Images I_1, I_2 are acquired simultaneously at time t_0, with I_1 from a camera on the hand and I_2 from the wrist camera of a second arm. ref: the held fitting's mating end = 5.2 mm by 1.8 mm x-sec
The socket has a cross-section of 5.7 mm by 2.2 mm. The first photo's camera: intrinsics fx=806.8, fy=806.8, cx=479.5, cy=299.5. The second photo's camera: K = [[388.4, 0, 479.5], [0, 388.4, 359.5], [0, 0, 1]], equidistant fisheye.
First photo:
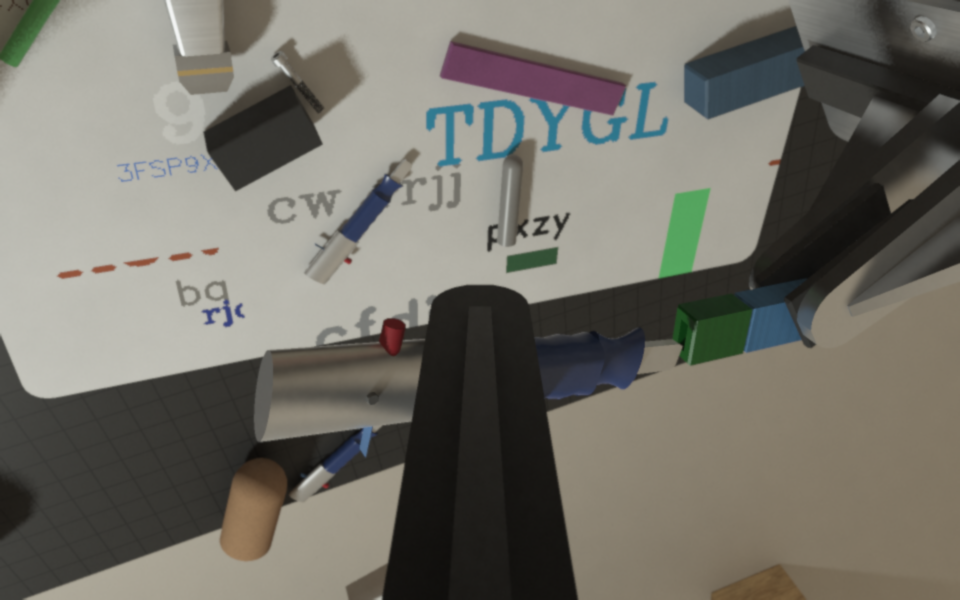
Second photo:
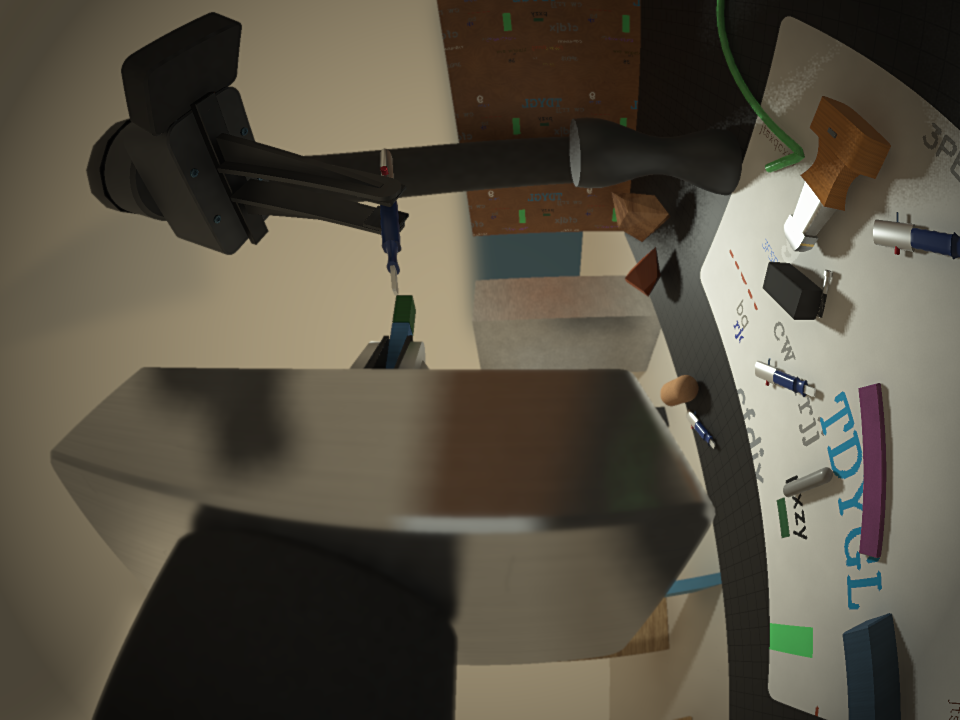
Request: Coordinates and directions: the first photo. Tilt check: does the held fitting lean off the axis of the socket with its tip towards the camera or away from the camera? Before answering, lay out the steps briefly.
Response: If it were straight, the held fitting would be seen about 59° from end-on
It's seen about 43° from end-on
Its tail end leans 59 - 43 = 16° towards the camera, so its tip points away from the camera
=> Away
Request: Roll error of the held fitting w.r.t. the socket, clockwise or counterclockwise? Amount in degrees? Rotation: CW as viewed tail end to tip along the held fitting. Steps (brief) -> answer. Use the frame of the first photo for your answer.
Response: Across its tip, its midline runs from (672, 363) to (679, 344)
Matched to the socket, that would run from (672, 363) to (679, 344)
So it's rolled about 0°
=> 0 deg
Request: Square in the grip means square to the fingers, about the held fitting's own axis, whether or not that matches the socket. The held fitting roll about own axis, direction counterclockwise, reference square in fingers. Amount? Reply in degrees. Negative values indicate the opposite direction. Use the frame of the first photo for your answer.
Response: -5
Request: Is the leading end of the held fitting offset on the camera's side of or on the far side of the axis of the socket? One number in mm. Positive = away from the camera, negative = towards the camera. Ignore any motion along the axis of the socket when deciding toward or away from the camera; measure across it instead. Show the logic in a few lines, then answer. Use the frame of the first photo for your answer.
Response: The first photo: tip at (676, 354), socket at (682, 335)
The second photo: tip at (395, 293), socket at (406, 302)
Let g be the gap along the axis, d the offset away from the first photo's camera, and s the offset downward in the first photo
s ≈ 3.0 mm
In the first photo it looks 1.8 mm out along the axis: 0.85 g + 0.53 d - 0.01 s = 1.8
In the second photo it looks -4.7 mm across the axis (right is positive): 0.91 d - 0.42 s = -4.7
Solving: g = 4.5 mm, d = -3.8 mm
=> -3.8
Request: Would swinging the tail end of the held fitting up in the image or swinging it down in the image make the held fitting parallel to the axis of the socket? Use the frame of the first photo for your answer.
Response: Down
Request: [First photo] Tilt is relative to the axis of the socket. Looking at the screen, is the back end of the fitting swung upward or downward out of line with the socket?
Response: upward
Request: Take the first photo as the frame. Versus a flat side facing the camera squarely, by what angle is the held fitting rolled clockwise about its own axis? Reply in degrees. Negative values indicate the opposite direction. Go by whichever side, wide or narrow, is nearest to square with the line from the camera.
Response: +35
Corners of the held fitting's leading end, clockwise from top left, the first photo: (677, 342), (682, 346), (675, 365), (670, 361)
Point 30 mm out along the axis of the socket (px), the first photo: (532, 368)
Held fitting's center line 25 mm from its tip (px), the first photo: (566, 365)
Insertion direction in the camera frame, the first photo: [0.93, -0.17, 0.32]
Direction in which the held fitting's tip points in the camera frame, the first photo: [0.83, -0.03, 0.56]
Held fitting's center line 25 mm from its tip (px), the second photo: (391, 239)
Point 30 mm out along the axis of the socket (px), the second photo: (414, 246)
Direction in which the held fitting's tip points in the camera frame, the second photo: [0.16, 0.95, -0.25]
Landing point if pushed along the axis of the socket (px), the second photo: (394, 302)
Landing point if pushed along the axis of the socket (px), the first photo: (697, 349)
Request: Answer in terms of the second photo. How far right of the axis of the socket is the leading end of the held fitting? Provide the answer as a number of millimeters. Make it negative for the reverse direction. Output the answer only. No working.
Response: -4.6
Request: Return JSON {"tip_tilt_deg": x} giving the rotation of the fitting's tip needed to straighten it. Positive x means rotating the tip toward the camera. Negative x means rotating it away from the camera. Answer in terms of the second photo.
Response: {"tip_tilt_deg": 11}
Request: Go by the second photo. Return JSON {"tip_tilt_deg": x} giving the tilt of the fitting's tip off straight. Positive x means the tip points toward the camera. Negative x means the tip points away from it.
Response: {"tip_tilt_deg": -11}
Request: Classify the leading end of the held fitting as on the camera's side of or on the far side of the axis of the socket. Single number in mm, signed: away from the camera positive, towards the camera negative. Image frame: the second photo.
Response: +1.2
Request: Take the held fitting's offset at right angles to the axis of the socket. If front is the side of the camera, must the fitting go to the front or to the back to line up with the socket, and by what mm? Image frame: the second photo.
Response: To the front, 1.2 mm.
